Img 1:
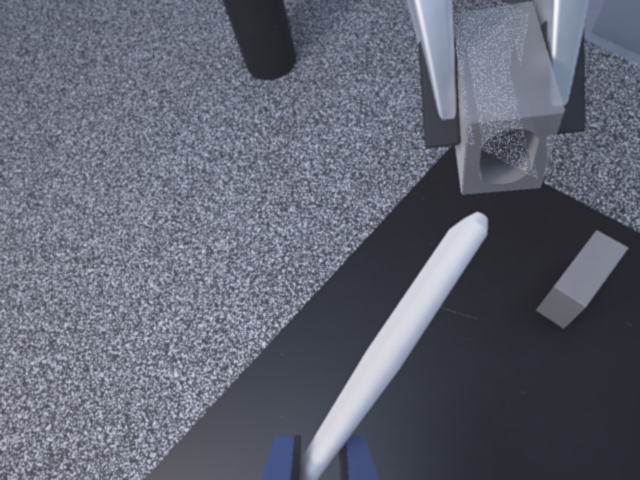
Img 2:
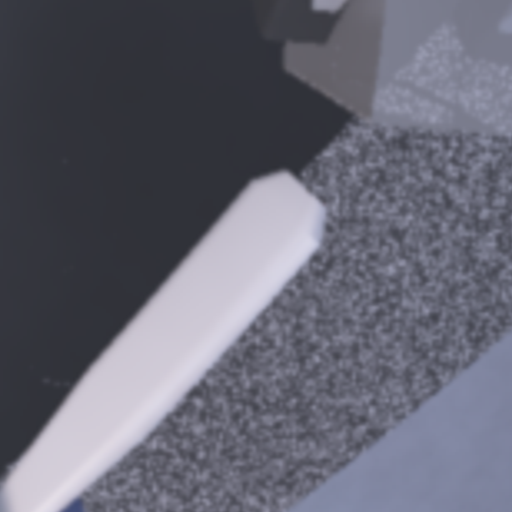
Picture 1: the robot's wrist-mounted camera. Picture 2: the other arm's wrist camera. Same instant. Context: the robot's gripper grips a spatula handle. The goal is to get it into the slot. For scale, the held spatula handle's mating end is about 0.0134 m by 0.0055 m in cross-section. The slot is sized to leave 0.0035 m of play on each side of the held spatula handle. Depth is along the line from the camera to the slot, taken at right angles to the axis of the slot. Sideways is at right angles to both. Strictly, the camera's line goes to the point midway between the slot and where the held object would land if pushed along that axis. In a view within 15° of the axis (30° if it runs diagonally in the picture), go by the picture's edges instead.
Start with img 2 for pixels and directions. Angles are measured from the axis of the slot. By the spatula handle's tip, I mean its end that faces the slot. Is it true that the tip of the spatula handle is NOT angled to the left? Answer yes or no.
yes
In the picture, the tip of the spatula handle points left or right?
right
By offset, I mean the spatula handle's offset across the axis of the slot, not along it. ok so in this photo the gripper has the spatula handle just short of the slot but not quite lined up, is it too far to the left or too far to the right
too far to the left
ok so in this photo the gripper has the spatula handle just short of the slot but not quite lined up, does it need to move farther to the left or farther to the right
farther to the right
